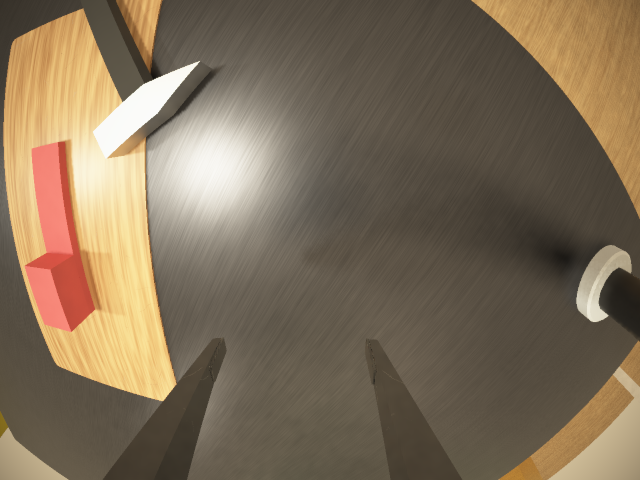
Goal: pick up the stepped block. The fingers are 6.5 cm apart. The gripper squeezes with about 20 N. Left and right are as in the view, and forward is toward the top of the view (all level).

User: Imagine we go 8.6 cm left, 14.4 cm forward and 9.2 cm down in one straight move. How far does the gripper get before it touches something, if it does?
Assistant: About 14.6 cm
